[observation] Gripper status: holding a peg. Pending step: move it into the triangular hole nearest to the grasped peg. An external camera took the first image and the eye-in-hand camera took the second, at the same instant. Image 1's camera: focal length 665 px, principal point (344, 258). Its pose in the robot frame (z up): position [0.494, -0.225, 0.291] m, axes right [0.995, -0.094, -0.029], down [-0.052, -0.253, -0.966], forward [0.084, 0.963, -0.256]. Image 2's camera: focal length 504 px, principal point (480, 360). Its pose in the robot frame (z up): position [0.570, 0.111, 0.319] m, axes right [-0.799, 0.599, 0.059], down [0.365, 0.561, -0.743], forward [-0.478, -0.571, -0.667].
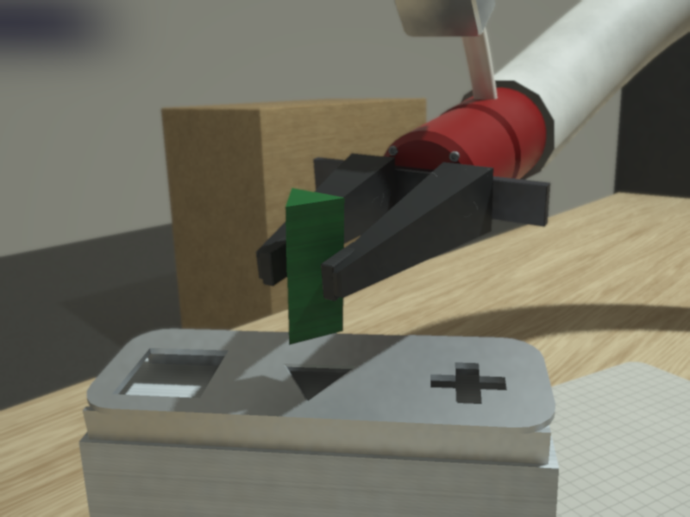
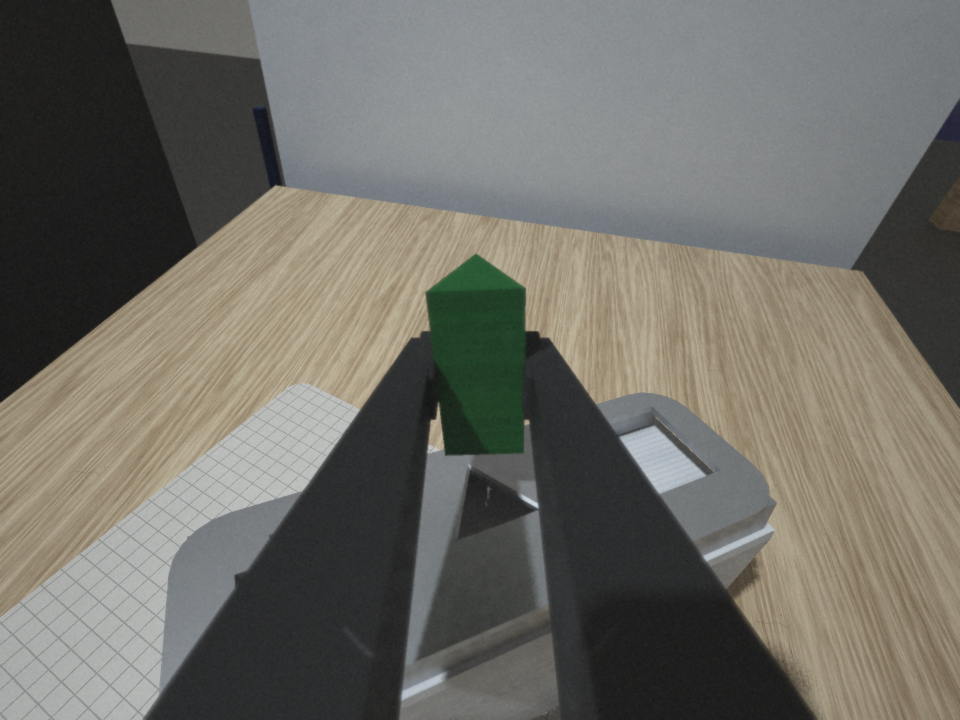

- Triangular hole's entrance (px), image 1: (315, 376)
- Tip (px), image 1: (309, 330)
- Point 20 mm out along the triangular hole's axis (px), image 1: (312, 335)
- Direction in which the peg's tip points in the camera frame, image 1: [-0.01, 0.92, 0.38]
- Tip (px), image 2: (484, 438)
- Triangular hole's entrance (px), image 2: (489, 502)
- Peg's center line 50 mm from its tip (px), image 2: (477, 302)
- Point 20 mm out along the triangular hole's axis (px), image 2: (490, 461)
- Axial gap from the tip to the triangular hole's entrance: 25 mm
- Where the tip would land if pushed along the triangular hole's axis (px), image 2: (483, 491)
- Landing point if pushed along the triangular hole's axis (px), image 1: (313, 383)
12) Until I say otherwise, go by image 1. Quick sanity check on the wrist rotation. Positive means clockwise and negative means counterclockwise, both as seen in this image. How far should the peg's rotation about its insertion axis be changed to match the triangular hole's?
-23°
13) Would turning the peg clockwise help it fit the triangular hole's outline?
No.
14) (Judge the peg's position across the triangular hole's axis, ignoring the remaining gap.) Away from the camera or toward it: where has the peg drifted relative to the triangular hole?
Toward it
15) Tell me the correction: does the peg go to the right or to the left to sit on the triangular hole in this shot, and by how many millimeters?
To the right, 1 millimeter
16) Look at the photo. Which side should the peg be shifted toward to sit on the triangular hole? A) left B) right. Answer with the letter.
B
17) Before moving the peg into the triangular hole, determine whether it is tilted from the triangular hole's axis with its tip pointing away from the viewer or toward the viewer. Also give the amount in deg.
Away, 1°
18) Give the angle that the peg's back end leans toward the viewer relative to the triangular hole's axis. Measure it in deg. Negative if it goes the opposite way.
1
